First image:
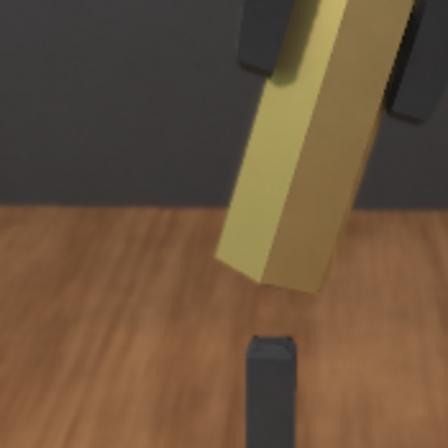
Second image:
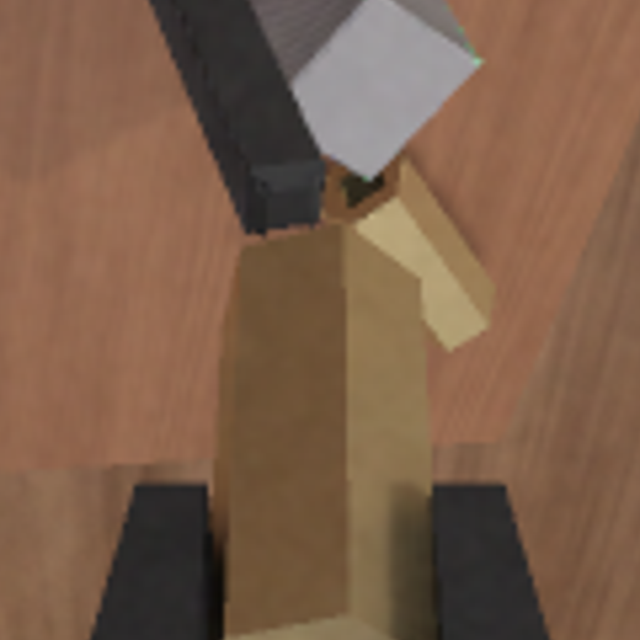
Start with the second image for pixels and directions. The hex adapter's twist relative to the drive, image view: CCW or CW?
CCW
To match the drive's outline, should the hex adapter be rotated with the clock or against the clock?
with
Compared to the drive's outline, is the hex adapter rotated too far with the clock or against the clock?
against
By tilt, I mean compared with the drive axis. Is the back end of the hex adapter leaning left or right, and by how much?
Left, 15.5°
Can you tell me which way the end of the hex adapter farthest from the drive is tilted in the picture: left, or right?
Left
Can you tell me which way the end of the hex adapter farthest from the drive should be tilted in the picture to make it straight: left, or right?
Right
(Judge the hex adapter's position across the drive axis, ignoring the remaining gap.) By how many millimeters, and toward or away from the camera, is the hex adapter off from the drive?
1.8 mm away from the camera.
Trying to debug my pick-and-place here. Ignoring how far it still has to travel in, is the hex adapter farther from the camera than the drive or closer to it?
Farther
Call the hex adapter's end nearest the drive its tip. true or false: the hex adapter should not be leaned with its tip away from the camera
true
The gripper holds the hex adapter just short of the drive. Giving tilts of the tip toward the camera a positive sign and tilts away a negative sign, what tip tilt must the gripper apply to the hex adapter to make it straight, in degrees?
+7.2°
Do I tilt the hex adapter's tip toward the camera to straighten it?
Yes.
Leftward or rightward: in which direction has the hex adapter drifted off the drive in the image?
Leftward
